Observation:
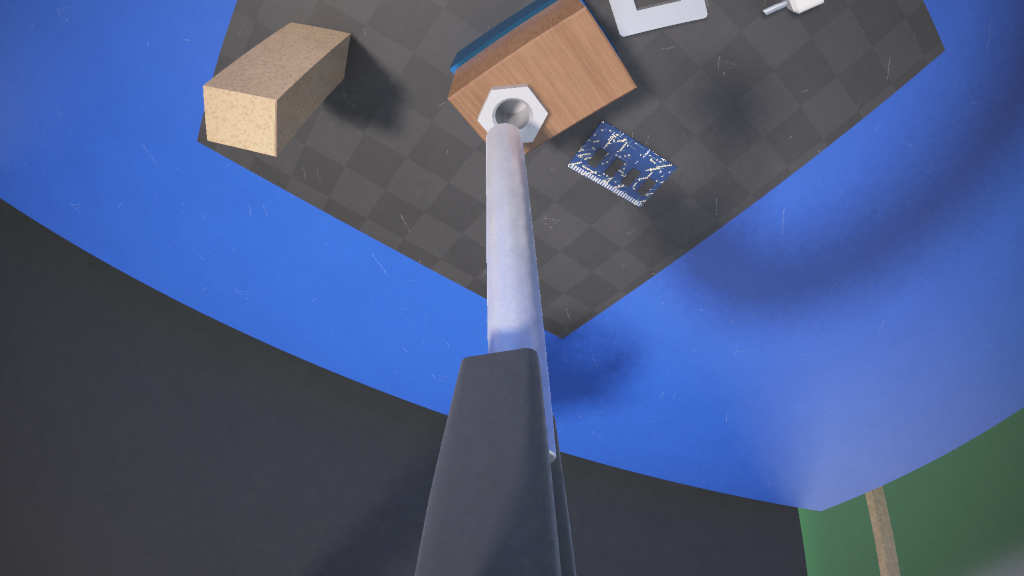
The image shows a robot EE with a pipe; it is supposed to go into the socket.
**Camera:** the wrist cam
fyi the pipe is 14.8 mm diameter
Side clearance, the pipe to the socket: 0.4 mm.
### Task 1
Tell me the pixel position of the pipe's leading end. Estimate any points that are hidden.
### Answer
[504, 138]
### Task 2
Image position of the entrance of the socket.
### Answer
[512, 116]
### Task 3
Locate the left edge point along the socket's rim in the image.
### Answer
[495, 117]
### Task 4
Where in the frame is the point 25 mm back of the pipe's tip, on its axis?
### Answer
[506, 174]
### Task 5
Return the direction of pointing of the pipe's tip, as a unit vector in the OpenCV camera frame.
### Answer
[-0.04, -0.76, 0.65]
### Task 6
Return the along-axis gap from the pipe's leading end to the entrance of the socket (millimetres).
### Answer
21.3
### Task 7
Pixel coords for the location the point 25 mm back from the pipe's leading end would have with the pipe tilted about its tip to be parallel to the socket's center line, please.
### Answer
[504, 168]
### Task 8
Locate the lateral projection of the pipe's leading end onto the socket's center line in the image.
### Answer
[513, 136]
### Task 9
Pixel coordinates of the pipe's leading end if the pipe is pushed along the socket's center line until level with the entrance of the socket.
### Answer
[503, 118]
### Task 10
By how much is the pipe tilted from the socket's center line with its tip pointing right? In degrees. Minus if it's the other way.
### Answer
-1
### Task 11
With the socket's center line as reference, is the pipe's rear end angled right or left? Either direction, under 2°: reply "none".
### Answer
none
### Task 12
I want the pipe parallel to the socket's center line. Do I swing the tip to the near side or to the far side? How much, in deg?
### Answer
6° to the far side
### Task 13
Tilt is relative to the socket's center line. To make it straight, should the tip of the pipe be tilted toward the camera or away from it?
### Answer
The tip should be tilted 6° away from the camera.
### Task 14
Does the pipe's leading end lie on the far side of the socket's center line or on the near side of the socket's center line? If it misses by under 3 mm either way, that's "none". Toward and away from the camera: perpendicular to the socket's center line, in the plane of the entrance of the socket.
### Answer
none
